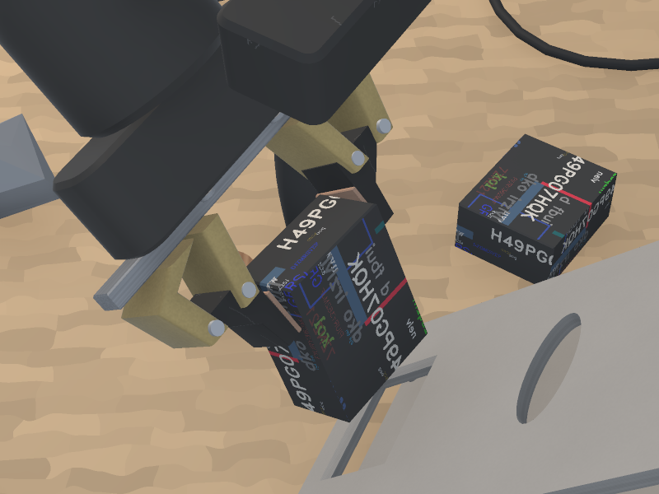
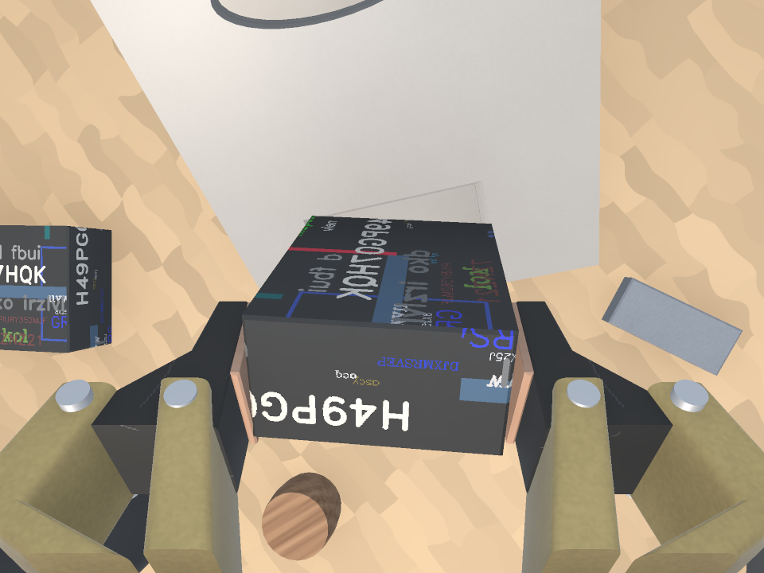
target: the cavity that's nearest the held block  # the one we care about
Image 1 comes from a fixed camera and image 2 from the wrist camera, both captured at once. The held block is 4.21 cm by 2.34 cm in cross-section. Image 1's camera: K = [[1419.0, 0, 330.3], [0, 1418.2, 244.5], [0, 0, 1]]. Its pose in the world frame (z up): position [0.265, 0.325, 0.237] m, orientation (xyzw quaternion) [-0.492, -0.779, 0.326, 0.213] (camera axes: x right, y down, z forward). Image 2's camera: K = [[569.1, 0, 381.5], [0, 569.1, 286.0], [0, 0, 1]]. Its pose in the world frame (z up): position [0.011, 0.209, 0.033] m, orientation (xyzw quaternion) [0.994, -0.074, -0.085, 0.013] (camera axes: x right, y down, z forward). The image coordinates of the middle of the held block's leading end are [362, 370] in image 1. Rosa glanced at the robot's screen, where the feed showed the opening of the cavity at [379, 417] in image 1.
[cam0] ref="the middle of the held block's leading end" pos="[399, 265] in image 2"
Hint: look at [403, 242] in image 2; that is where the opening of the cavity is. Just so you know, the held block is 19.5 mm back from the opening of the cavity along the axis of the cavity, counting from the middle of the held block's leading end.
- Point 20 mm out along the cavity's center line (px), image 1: [341, 375]
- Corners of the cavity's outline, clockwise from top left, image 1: [376, 378], [430, 360], [382, 460], [326, 475]
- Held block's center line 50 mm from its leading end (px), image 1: [308, 247]
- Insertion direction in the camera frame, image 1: [0.63, 0.71, 0.32]
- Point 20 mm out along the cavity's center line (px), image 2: [406, 293]
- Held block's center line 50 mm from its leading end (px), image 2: [378, 378]
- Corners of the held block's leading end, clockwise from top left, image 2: [315, 217], [488, 225], [480, 310], [317, 301]
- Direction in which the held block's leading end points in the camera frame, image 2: [0.10, -0.41, 0.91]
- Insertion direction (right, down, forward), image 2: [-0.01, -0.70, 0.71]
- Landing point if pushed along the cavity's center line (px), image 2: [397, 215]
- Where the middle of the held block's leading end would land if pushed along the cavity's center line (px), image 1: [399, 411]
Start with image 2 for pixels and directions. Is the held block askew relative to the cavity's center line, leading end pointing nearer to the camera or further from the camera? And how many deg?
Further, 21°
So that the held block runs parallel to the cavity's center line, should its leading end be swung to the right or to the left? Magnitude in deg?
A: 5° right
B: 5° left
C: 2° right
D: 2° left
B
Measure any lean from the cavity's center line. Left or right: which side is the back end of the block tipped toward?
Left
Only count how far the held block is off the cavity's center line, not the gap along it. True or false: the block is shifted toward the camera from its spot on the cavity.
True
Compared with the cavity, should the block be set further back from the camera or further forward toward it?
Further back
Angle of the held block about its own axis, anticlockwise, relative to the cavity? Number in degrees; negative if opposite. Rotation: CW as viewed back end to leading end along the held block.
-15
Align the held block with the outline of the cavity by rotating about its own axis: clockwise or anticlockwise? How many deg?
Anticlockwise, 15°
